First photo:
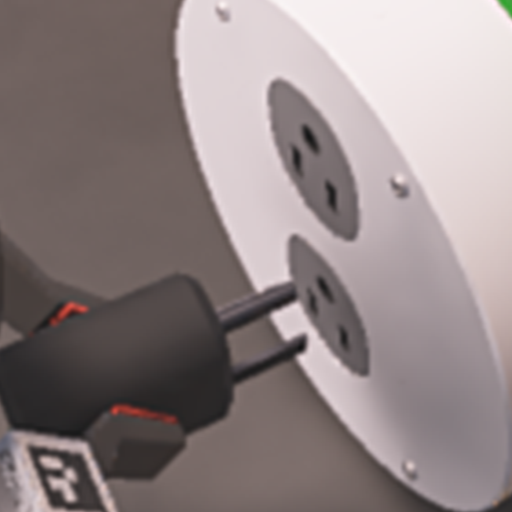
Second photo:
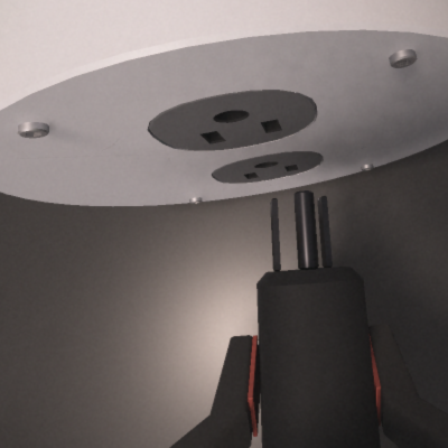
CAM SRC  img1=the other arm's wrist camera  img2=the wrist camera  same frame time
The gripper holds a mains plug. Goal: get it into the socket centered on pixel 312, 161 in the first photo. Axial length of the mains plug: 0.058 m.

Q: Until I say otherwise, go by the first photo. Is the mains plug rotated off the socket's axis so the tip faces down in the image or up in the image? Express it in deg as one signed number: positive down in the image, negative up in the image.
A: 5.0
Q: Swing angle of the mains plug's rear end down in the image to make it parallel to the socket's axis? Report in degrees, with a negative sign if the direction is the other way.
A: 5.0
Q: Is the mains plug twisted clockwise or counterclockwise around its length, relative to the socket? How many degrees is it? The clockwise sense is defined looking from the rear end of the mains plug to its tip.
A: 11.5° clockwise
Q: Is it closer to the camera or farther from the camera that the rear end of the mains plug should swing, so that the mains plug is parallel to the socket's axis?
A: closer
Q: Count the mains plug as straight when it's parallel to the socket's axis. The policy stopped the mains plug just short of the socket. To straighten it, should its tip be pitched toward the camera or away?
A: Its tip should be pitched away from the camera.
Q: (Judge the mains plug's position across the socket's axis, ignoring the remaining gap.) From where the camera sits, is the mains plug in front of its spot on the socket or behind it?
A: behind
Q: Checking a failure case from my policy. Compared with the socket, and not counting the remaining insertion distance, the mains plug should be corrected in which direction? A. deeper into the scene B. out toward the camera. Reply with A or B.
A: B
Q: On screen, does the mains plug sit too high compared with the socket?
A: No
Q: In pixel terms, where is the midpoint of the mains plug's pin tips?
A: [293, 304]
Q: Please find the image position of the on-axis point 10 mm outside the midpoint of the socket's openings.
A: [269, 183]
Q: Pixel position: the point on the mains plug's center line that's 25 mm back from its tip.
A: [179, 356]
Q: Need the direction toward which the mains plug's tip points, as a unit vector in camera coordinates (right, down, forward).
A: [0.86, -0.34, 0.38]
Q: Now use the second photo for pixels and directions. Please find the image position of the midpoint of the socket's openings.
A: [237, 125]
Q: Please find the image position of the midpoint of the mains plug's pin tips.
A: [300, 195]
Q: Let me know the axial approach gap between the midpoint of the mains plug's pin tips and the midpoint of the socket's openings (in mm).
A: 12
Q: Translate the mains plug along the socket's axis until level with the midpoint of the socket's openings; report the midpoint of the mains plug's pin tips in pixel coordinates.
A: [292, 148]
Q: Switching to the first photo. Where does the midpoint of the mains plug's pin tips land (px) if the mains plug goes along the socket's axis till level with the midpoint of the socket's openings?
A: [344, 275]
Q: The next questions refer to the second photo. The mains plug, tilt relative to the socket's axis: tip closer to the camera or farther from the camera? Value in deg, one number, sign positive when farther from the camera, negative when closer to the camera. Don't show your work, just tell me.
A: -0.6
